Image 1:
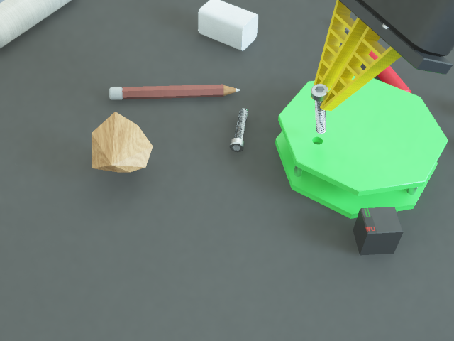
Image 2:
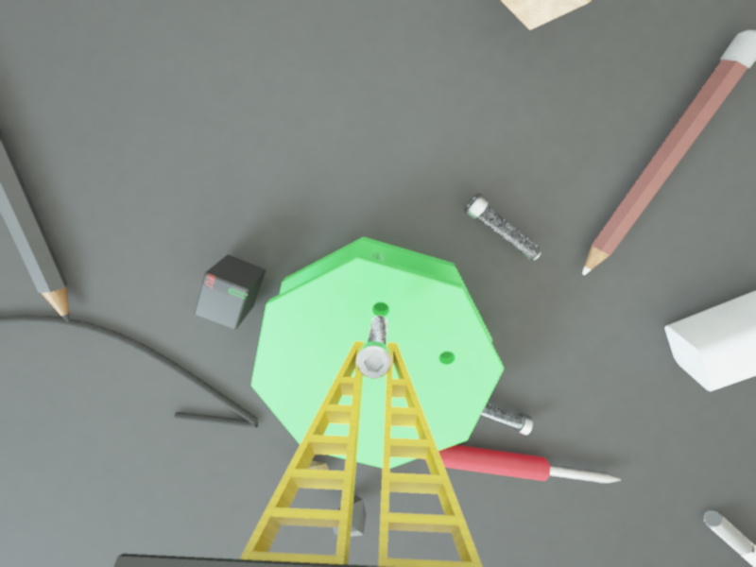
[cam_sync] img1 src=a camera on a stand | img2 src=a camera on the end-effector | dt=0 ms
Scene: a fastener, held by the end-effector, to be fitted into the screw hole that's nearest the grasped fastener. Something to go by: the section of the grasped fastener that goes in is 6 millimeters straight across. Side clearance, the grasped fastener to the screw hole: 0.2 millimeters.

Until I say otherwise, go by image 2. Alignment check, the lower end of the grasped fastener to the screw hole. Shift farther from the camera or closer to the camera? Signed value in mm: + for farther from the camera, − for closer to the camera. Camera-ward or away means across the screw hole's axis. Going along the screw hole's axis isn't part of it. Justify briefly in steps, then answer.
Image 2: tip at (379, 322), screw hole at (380, 309)
Image 1: tip at (321, 130), screw hole at (317, 140)
Let g be the gap along the axis, d the offset away from image 2's camera, and s the offset to the right in image 2
s ≈ 0.1 mm
In image 2 it looks 4.7 mm out along the axis: 0.47 g + 0.89 d = 4.7
In image 1 it looks 6.3 mm out along the axis: 0.71 g + 0.42 d + 0.56 s = 6.3
Solving: g = 8.2 mm, d = 0.9 mm
Final answer: -0.9
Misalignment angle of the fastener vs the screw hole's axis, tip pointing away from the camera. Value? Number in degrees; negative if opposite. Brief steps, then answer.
If it were straight, the fastener would be seen about 30° from end-on
It's seen about 18° from end-on
Its back end leans 30 - 18 = 12° closer to the camera, so its tip points farther from the camera
Final answer: 12
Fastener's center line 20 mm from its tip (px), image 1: (320, 107)
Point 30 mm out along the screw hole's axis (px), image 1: (325, 103)
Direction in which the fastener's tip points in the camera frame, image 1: [0.15, 0.58, 0.80]
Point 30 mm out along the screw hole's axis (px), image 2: (376, 356)
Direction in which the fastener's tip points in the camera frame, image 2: [0.03, -0.21, 0.98]
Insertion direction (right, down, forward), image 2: [0.03, -0.40, 0.92]
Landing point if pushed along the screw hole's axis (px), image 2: (380, 311)
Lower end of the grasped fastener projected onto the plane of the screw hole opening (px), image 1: (319, 140)
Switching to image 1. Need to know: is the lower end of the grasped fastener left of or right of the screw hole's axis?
Right
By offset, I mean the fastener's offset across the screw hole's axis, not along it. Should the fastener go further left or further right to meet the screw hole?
left
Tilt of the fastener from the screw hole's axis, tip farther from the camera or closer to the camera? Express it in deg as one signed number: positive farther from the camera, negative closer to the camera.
8
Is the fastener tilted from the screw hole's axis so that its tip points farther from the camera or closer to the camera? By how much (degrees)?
8° farther
